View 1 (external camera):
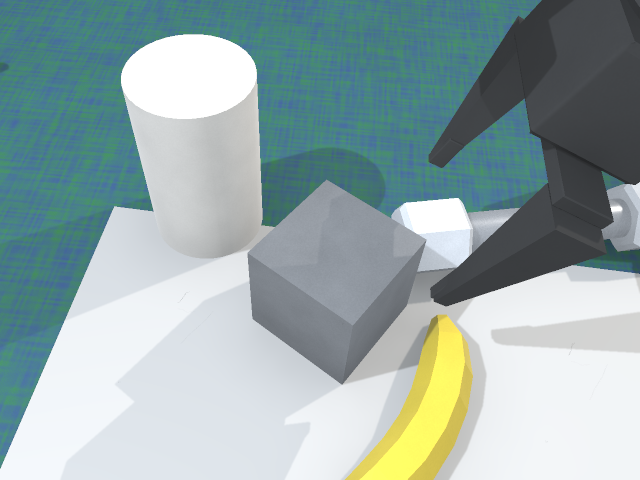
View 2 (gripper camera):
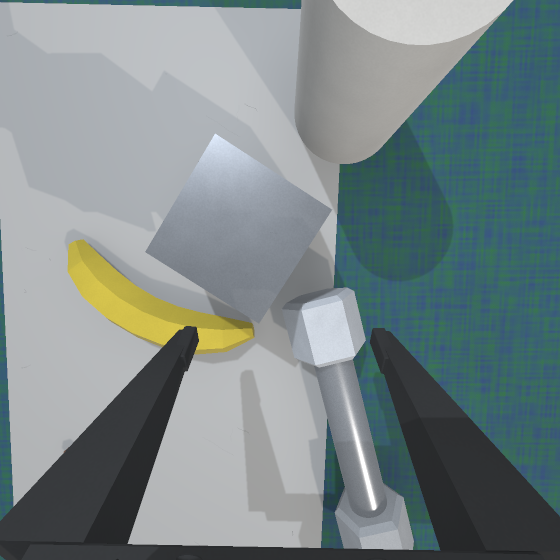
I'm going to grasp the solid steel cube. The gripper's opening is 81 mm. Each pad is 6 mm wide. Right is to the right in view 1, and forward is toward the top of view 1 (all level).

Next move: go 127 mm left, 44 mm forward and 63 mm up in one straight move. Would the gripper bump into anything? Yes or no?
No
